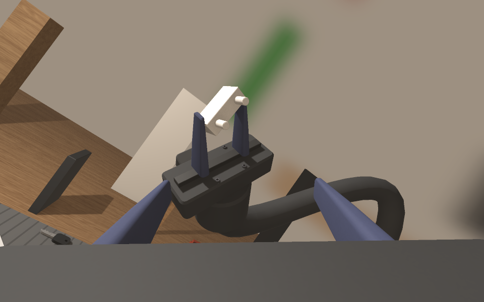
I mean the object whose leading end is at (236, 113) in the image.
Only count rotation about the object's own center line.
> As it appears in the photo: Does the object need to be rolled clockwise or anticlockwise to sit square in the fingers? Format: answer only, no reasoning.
Clockwise
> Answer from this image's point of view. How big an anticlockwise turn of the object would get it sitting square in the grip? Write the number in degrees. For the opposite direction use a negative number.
-30
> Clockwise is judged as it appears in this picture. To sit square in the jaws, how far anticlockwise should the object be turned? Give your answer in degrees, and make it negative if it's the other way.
-30
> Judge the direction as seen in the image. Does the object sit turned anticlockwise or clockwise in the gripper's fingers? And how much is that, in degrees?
30° anticlockwise
